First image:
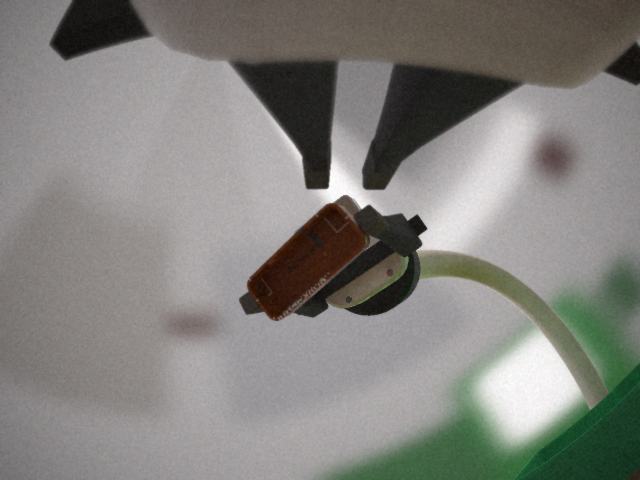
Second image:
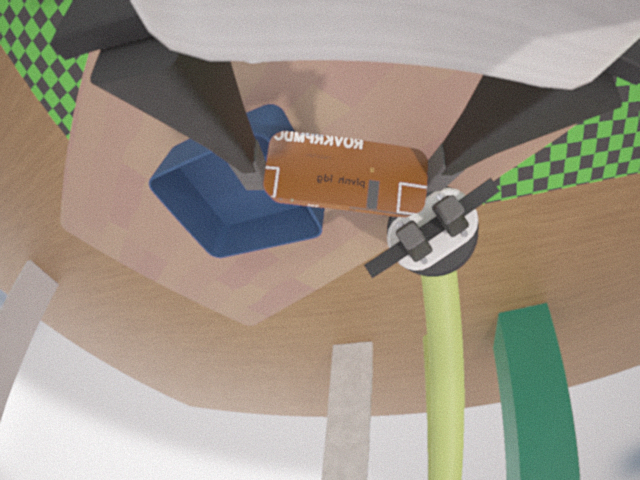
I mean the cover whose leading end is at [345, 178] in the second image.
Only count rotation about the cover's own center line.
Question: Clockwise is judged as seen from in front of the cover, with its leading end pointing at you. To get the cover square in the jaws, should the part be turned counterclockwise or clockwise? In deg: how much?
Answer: 7° clockwise
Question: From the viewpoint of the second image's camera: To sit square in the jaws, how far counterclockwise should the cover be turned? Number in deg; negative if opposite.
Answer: 7
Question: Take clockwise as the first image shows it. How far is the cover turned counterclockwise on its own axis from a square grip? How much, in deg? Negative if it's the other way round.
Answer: 7
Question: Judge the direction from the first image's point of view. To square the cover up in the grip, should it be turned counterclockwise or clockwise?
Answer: clockwise
